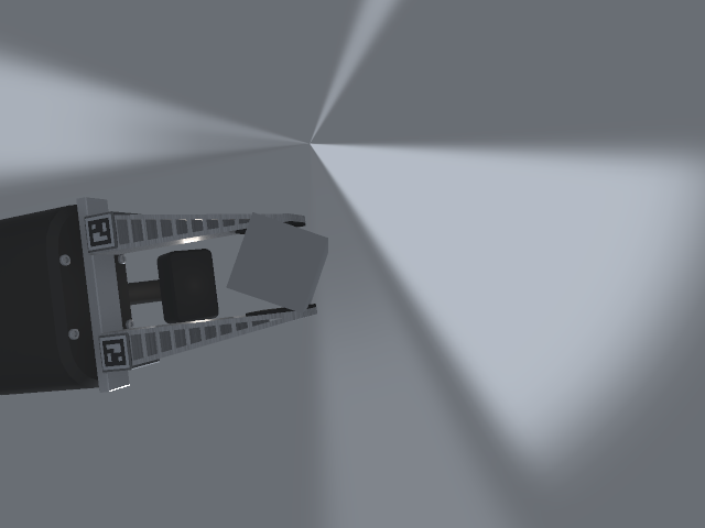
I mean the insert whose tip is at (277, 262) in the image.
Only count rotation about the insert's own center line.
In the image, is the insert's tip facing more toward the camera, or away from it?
toward
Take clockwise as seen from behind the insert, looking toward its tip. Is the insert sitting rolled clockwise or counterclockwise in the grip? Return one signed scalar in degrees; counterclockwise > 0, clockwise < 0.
26.3
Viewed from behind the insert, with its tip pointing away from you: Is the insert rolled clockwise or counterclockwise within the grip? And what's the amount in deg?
counterclockwise, 26.3°
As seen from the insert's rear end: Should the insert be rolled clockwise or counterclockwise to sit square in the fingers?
clockwise
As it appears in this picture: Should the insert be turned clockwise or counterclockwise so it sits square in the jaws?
counterclockwise
